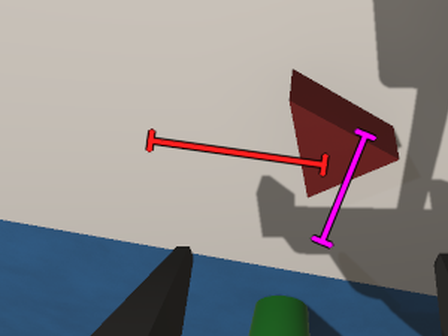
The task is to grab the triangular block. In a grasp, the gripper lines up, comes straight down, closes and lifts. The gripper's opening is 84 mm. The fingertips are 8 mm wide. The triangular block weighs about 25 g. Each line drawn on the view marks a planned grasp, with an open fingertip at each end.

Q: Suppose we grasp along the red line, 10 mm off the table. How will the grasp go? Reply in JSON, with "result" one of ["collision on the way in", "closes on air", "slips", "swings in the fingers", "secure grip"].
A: {"result": "collision on the way in"}
